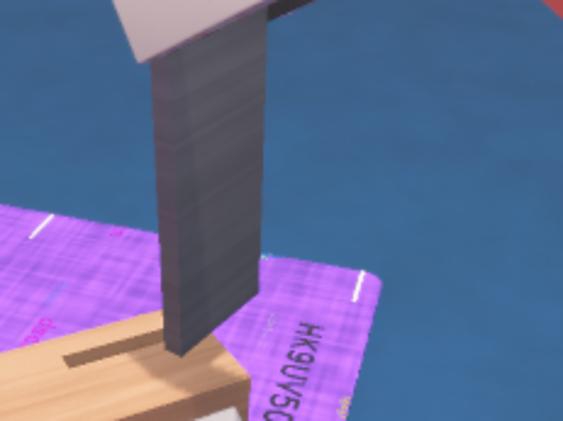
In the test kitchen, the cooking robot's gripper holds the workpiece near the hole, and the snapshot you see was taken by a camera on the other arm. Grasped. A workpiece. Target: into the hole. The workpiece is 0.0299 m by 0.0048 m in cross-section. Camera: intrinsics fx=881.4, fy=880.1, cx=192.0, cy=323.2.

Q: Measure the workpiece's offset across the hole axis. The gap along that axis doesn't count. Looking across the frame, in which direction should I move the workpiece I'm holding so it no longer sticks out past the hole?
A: To the left.
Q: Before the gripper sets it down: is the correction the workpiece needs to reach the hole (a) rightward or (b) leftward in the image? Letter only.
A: b
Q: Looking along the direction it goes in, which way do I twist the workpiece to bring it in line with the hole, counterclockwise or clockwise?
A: Twist it 25° clockwise.
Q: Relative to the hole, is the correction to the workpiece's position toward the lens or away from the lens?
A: Away from the lens
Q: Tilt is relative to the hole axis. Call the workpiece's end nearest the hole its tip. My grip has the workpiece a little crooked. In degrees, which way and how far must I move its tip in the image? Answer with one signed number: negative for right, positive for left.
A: 3°
